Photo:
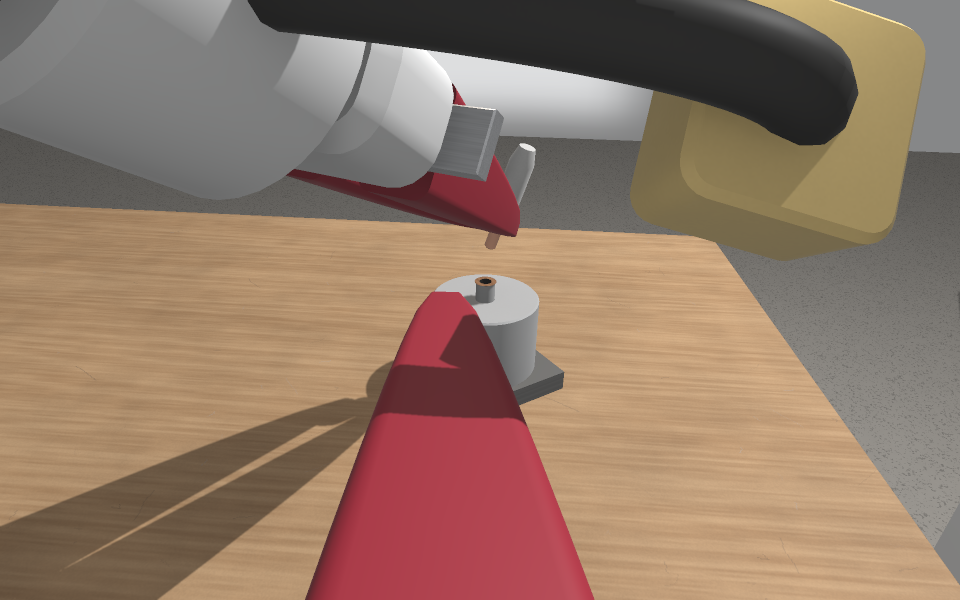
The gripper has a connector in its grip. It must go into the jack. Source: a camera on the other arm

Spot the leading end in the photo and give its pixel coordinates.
[489, 247]
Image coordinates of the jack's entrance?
[485, 281]
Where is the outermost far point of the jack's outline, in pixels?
[485, 278]
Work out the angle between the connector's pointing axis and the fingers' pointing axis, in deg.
61.4
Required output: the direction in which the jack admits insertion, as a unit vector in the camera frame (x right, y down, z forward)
[-0.02, 0.88, 0.47]
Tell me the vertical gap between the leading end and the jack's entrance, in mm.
20.5
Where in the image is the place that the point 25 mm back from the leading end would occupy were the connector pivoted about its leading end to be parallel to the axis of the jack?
[491, 195]
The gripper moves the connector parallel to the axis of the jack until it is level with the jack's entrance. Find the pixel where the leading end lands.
[488, 286]
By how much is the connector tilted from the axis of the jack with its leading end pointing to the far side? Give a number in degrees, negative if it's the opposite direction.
+6.8
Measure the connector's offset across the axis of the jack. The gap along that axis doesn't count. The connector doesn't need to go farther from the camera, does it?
Yes, it does.
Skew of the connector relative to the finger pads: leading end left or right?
Left
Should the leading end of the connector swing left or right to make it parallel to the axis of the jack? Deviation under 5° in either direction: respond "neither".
Right
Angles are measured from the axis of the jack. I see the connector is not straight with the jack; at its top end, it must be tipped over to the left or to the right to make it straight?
It must be tipped to the left.
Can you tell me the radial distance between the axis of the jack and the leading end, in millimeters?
5.6
